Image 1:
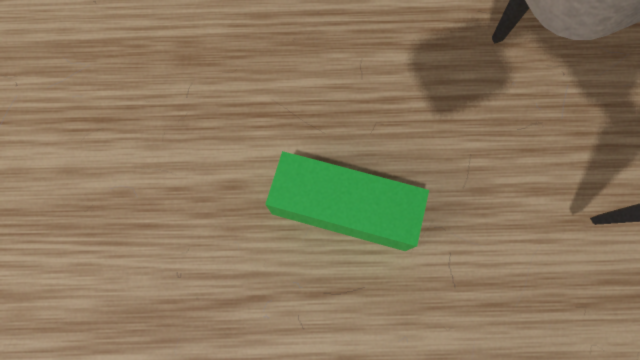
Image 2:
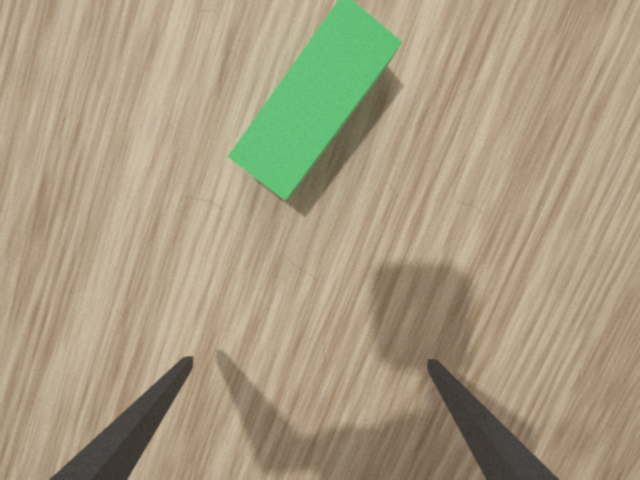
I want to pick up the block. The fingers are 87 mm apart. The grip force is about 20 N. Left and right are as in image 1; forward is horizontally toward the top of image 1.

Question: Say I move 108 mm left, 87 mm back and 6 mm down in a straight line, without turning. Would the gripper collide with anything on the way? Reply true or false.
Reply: true
